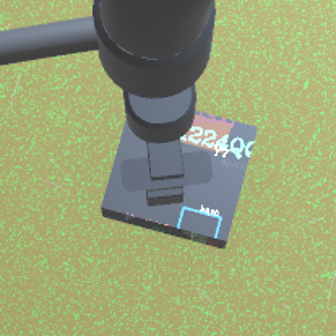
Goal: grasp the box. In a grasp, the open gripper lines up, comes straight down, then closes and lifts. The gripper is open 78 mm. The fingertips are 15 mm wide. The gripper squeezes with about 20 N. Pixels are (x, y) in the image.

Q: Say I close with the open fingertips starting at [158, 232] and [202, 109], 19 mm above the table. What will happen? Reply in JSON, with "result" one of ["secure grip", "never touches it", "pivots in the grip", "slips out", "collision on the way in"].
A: {"result": "secure grip"}
